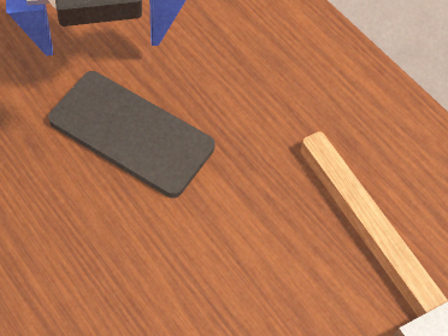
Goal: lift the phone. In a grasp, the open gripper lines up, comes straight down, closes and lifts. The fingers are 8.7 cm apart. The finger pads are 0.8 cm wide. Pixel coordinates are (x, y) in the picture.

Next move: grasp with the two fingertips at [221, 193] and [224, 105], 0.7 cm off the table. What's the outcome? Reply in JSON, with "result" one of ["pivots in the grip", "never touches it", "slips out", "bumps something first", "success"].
{"result": "never touches it"}
